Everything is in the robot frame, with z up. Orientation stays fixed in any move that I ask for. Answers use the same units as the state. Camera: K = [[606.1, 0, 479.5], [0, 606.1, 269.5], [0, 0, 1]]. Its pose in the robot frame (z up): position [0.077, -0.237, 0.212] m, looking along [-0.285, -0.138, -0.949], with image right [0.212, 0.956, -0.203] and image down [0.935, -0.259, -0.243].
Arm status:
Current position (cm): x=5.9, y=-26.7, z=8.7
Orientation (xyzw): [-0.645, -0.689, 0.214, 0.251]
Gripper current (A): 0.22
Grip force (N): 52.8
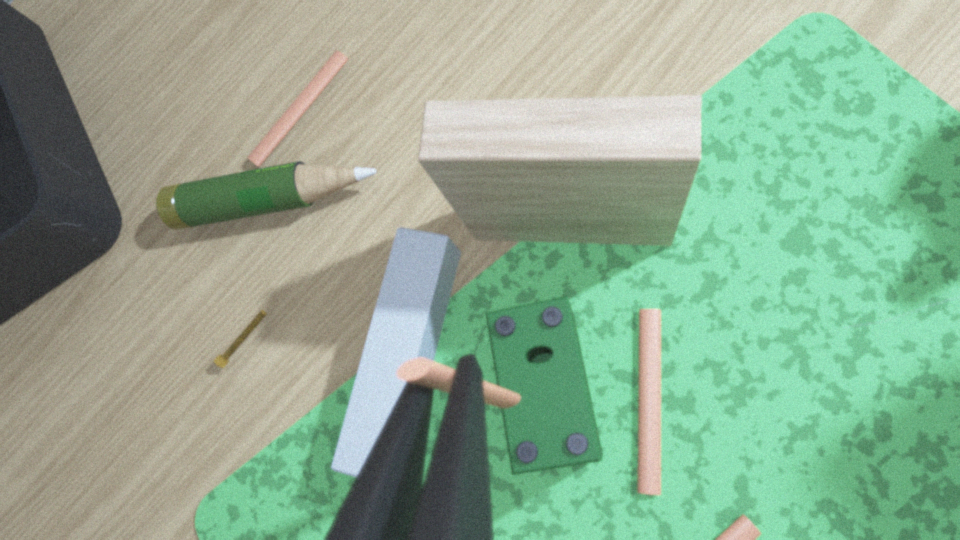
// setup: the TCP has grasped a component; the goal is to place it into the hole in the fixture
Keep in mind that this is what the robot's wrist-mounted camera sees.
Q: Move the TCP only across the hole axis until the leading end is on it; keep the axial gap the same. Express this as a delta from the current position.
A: x=-1.1, y=1.0, z=0.0
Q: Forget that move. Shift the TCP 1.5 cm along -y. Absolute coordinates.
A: x=5.9, y=-28.2, z=8.7
